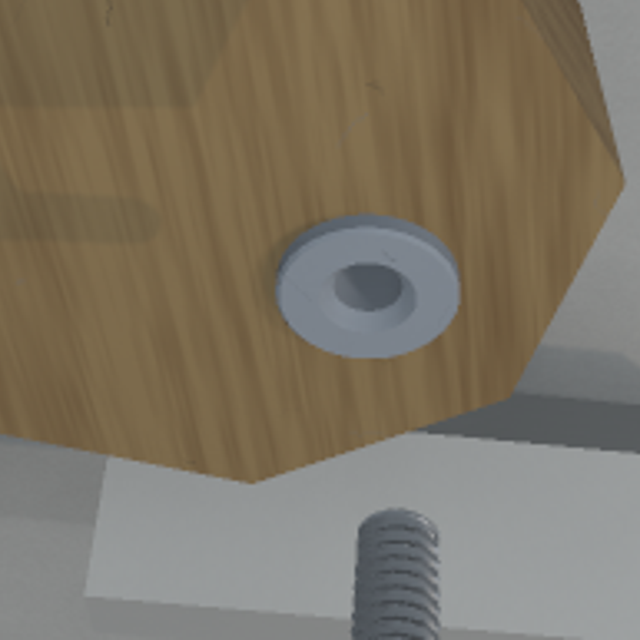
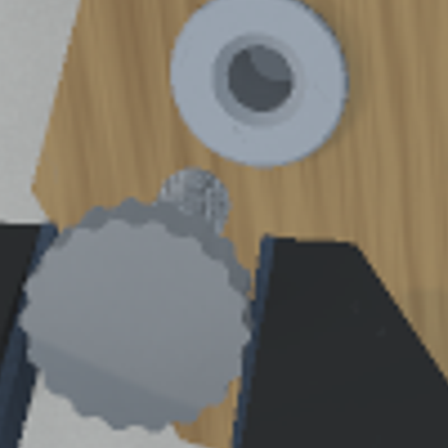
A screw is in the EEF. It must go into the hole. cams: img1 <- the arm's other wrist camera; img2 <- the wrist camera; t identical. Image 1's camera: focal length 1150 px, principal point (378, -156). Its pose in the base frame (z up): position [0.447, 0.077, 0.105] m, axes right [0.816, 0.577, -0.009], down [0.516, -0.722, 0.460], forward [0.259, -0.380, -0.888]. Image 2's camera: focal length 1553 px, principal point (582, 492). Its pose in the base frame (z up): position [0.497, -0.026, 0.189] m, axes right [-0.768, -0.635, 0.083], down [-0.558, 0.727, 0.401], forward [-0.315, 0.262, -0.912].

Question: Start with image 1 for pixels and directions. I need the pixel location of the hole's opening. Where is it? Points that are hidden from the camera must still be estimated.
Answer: (367, 298)

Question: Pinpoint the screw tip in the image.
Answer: (398, 532)

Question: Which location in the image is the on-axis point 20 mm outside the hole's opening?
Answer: (363, 507)

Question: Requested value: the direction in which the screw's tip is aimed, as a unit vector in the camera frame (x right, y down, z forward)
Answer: [0.04, -0.46, 0.89]

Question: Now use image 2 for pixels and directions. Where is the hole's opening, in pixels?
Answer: (258, 81)

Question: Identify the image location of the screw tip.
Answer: (195, 201)

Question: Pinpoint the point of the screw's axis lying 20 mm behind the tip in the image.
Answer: (166, 264)

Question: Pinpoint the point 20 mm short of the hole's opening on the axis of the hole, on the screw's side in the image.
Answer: (234, 117)

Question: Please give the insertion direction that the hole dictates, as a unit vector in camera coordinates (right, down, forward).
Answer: [-0.08, -0.40, 0.91]

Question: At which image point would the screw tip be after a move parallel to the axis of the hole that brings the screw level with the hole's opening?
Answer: (232, 142)

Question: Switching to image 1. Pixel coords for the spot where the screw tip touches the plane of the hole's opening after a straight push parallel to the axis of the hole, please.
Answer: (396, 251)

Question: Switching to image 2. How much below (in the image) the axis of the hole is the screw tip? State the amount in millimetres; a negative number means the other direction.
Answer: 6

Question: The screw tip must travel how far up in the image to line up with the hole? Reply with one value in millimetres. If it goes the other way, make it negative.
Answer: 6

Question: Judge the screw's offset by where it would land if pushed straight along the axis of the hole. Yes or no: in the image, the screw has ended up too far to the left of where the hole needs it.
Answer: Yes

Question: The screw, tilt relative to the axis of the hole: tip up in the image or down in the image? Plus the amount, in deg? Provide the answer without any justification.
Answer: 0°

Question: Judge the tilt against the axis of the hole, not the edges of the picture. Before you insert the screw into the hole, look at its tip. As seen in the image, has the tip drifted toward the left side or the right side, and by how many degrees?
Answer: The left side, 2 degrees
